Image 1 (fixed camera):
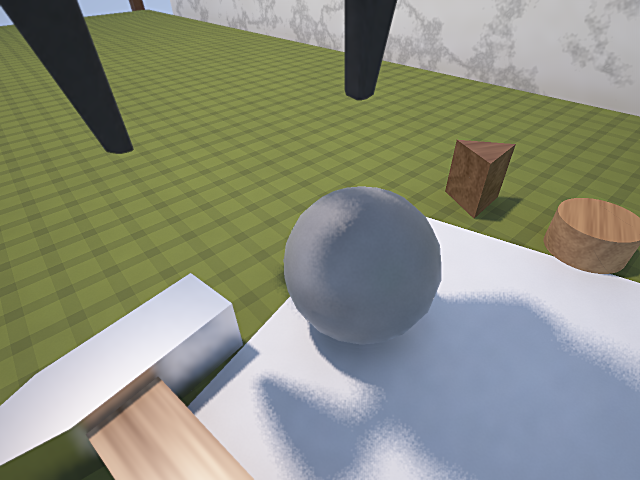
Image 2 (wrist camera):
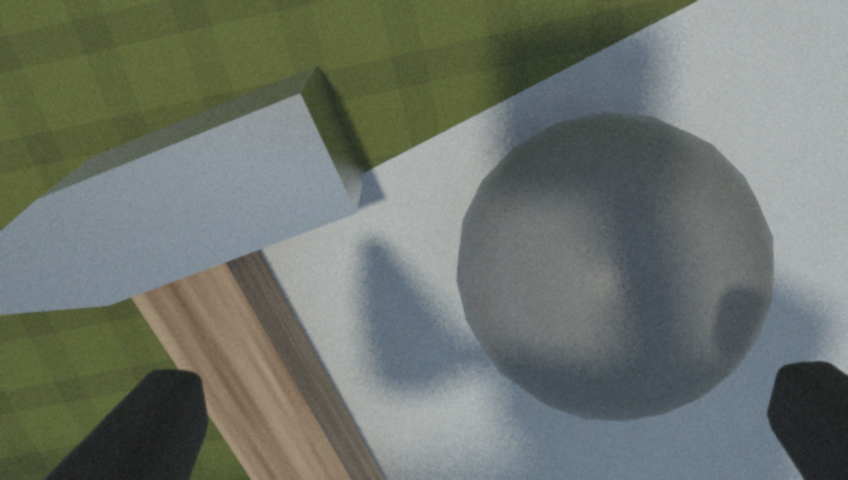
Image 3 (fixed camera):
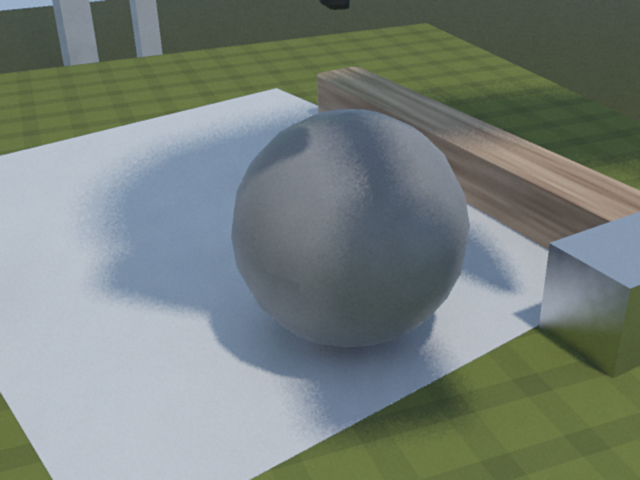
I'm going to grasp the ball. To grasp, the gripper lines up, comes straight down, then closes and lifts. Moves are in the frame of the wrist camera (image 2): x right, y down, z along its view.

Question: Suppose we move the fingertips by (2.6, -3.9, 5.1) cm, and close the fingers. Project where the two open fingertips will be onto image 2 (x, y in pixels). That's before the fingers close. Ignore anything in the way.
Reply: (405, 160) and (774, 157)

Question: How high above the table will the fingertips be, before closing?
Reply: 4.4 cm

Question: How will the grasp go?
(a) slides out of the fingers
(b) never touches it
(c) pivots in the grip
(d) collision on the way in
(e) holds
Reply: a
